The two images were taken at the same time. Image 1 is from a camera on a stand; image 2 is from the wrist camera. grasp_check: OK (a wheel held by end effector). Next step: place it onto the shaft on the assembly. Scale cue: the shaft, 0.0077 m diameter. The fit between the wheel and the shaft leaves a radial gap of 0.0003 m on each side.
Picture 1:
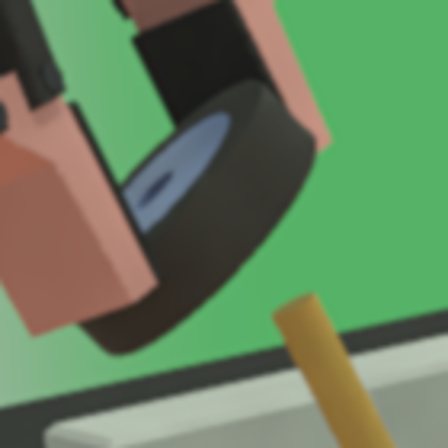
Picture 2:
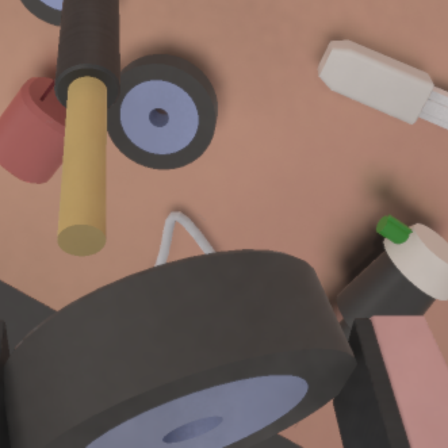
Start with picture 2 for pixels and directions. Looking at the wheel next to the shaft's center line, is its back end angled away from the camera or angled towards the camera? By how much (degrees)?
12° away

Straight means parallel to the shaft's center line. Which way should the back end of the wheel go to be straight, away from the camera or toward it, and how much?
Toward the camera, 12 degrees.

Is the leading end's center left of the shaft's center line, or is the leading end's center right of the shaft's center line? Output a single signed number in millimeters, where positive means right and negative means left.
12.0

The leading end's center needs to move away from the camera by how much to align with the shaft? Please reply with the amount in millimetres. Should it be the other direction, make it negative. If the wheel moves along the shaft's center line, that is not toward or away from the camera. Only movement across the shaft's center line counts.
0.3

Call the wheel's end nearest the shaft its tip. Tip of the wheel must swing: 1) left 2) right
2
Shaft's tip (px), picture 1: (293, 304)
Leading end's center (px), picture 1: (213, 246)
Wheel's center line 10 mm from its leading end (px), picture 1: (166, 201)
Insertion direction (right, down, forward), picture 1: [0.46, 0.88, 0.07]
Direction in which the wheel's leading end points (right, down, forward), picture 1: [0.71, 0.69, 0.15]
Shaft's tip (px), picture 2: (81, 240)
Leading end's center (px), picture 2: (163, 330)
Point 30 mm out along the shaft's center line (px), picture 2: (73, 446)
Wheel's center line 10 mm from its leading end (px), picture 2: (186, 408)
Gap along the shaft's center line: 15.4 mm
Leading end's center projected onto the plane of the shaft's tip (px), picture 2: (157, 237)
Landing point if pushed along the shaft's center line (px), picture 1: (259, 336)
